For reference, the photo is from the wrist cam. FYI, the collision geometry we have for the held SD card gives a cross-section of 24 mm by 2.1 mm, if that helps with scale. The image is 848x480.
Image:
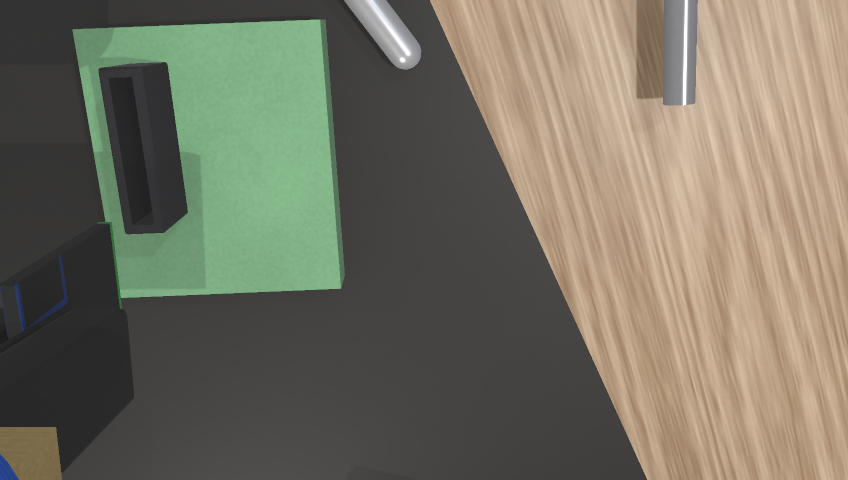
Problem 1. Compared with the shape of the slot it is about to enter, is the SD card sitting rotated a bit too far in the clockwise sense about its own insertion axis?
Yes
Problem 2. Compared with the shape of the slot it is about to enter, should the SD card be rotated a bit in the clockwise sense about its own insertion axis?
No
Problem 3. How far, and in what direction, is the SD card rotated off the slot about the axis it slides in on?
2 degrees clockwise
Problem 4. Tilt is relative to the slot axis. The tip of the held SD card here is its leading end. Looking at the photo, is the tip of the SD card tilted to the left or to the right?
To the left.
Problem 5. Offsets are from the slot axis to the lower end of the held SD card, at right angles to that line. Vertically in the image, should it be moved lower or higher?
Higher
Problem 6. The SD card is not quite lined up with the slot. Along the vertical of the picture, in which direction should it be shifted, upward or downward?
Upward
